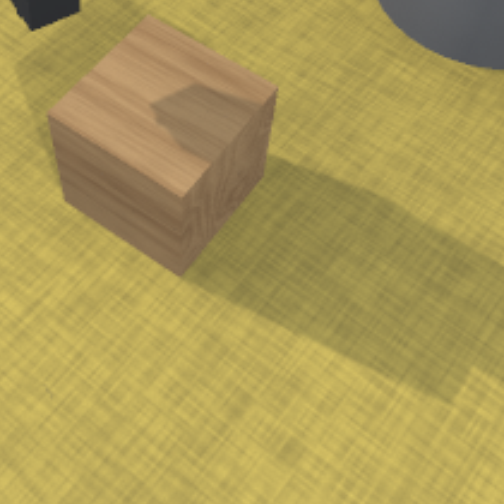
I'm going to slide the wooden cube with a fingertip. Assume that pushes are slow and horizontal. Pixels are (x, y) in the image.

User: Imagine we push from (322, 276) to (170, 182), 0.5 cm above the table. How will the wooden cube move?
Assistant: It slides along with almost no turn.
